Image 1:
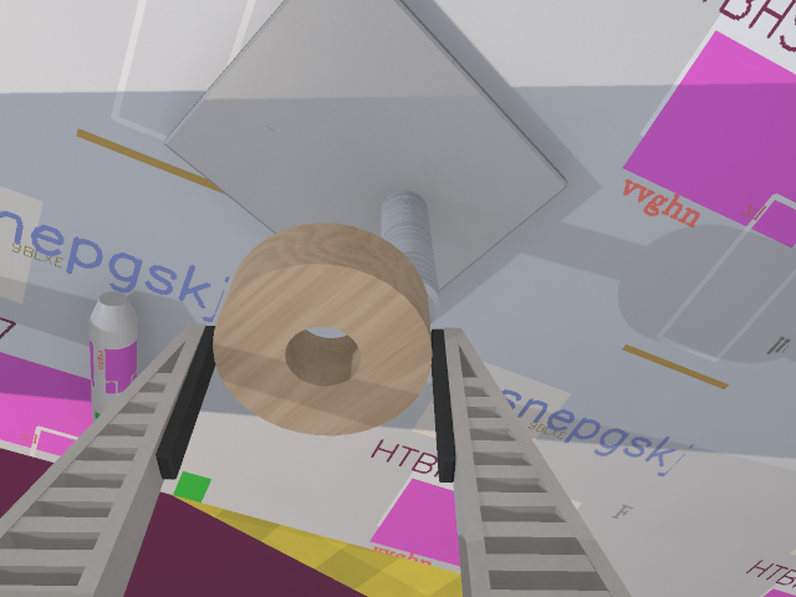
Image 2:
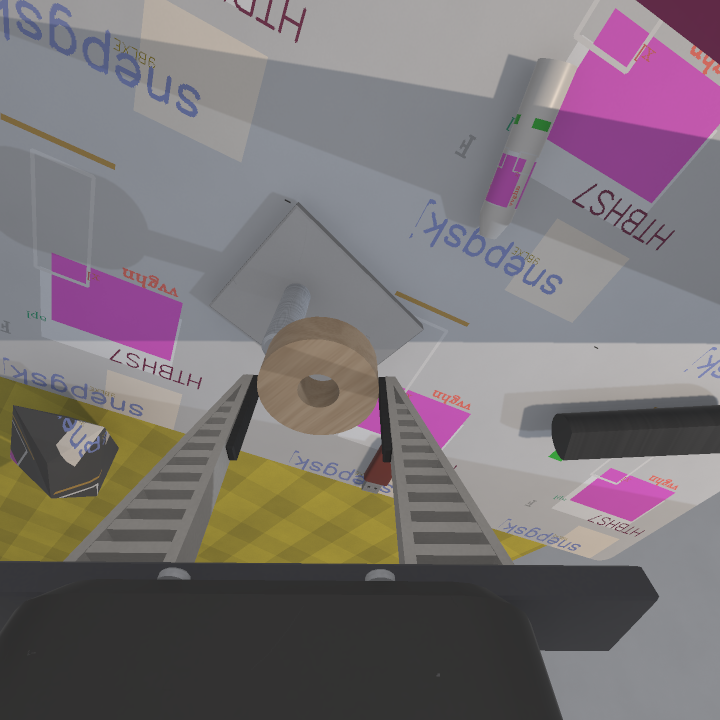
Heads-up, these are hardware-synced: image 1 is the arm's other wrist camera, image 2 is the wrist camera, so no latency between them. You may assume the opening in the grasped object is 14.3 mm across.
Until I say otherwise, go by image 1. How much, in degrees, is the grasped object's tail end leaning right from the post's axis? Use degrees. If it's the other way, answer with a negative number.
-1
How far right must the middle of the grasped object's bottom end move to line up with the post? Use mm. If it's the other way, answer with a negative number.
17.3
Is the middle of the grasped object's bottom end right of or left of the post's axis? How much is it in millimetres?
17.3 mm left
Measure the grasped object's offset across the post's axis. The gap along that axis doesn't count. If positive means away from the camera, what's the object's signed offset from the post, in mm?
-2.9 mm
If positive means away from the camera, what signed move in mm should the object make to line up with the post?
+2.9 mm
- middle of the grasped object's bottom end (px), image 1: (329, 310)
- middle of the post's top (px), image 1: (411, 309)
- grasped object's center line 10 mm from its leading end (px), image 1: (325, 339)
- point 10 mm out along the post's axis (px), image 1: (413, 336)
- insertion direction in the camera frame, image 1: [-0.02, -0.55, 0.84]
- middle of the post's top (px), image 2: (277, 349)
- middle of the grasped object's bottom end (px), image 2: (322, 365)
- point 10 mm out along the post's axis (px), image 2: (272, 364)
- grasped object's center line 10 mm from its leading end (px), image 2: (319, 381)
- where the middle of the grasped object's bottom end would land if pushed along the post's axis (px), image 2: (323, 357)
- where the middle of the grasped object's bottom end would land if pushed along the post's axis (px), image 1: (331, 296)
